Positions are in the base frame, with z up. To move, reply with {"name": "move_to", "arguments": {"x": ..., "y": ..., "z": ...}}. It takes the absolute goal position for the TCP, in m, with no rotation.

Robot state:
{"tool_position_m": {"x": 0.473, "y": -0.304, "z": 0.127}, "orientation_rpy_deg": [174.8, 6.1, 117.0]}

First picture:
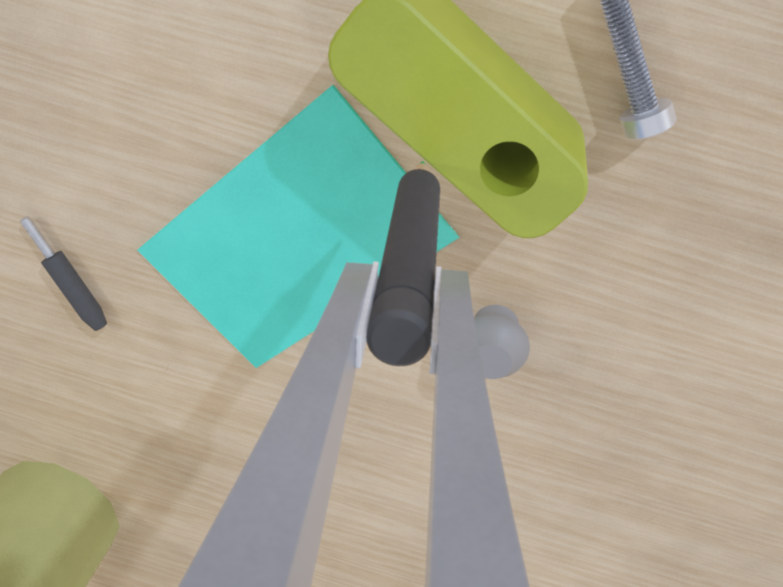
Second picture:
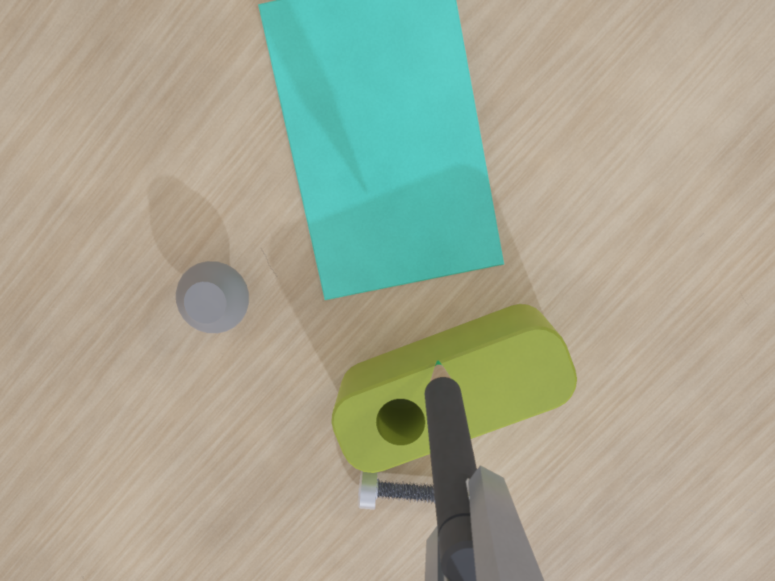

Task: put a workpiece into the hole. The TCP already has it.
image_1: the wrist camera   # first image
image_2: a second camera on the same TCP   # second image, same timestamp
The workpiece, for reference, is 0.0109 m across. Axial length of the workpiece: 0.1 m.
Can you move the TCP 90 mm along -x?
{"name": "move_to", "arguments": {"x": 0.383, "y": -0.304, "z": 0.127}}
